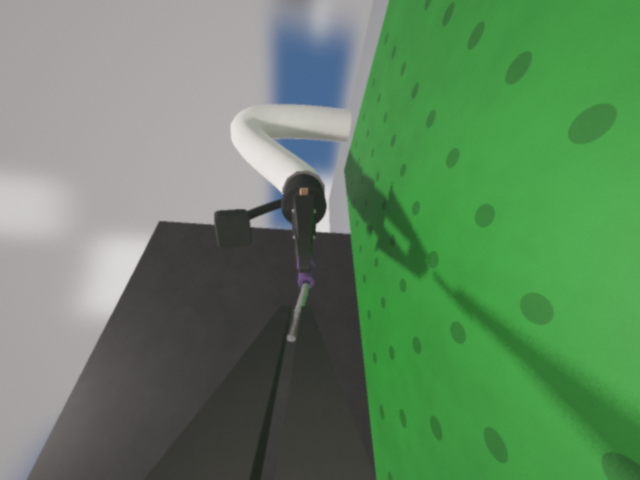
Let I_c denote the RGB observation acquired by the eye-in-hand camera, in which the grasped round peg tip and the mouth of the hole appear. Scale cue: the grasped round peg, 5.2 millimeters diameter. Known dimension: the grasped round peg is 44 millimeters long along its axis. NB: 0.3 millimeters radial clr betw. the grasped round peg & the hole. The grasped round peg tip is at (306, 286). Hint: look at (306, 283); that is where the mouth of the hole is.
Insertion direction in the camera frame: [-0.07, -0.47, 0.88]
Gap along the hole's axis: 8 mm
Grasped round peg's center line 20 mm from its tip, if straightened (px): (306, 306)
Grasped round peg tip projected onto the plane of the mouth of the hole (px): (306, 279)

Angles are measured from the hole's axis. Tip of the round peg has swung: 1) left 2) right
2

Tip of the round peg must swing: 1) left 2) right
1

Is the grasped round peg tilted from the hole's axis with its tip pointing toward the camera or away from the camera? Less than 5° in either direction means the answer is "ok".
ok

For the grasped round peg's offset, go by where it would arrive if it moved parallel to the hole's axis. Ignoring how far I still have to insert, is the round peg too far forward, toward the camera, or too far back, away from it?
It's too far forward.
